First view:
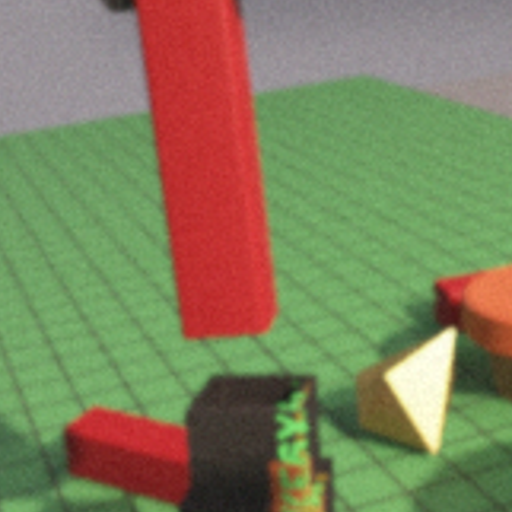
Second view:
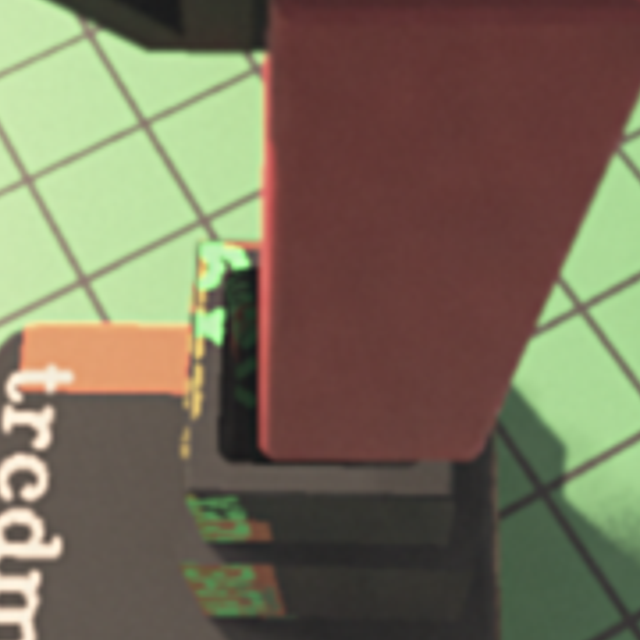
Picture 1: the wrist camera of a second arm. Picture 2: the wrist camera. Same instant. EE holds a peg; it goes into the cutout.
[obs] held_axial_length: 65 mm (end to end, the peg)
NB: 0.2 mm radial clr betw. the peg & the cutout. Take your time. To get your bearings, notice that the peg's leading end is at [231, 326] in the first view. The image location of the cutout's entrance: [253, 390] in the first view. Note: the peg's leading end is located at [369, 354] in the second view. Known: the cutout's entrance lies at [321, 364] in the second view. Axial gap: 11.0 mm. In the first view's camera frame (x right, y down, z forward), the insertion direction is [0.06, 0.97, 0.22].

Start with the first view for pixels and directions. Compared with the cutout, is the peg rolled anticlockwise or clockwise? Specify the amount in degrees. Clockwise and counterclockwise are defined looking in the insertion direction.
Anticlockwise, 2°

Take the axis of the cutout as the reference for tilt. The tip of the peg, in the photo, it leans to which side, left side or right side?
right

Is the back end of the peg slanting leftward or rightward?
It slants leftward.

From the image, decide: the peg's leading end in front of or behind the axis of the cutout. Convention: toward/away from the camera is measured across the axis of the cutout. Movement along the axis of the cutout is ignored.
Behind

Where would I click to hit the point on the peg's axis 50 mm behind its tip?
[193, 36]

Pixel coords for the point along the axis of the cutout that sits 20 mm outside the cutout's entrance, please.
[246, 279]

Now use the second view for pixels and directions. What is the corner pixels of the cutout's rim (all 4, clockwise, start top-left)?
[224, 266], [422, 268], [424, 468], [215, 464]

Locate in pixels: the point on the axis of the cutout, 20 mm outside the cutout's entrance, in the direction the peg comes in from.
[313, 278]

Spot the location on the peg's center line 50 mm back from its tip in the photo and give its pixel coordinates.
[434, 23]

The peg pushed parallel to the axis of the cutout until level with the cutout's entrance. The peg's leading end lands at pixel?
[369, 396]

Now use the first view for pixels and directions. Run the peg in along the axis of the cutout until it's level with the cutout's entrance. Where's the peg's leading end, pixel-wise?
[235, 386]
